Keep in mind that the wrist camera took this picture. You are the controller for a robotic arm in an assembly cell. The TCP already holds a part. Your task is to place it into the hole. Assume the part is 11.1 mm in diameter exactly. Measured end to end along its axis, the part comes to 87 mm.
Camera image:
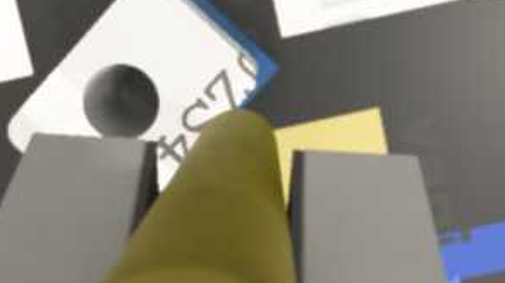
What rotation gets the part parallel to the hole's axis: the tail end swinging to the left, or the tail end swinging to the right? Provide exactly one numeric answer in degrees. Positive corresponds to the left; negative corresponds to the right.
0
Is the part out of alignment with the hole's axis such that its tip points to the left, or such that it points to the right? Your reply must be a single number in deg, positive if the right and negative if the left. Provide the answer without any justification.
0
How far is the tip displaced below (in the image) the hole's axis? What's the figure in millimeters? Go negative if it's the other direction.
4.3
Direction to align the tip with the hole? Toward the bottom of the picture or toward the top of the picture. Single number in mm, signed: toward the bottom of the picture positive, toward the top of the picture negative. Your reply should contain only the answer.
-4.3
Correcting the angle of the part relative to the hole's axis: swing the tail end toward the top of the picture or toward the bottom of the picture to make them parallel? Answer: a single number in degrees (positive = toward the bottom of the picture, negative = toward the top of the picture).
0
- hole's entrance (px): (120, 102)
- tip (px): (237, 148)
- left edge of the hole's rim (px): (81, 102)
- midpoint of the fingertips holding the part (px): (223, 201)
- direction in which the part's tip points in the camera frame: [0.01, -0.13, 0.99]
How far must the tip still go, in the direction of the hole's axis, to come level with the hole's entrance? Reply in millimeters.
Unclear when looking along the axis: about 20 to 36 mm. A side view would help.
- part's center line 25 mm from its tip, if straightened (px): (231, 175)
